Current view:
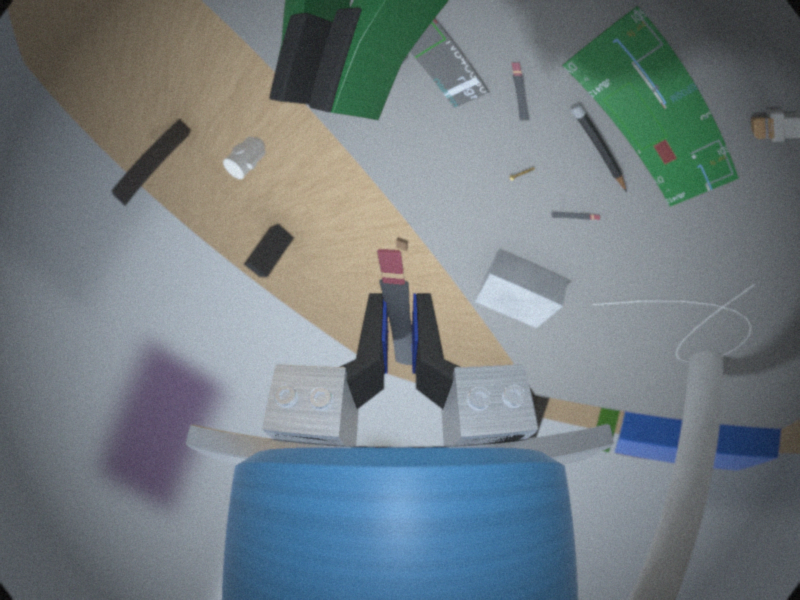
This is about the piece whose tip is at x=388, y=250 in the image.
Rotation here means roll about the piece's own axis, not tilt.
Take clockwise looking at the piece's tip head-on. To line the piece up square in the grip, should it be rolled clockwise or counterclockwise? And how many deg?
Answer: counterclockwise, 14°
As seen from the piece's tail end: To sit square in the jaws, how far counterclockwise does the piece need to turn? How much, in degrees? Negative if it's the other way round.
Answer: -14
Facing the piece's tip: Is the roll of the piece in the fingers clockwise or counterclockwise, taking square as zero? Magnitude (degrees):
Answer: clockwise, 14°
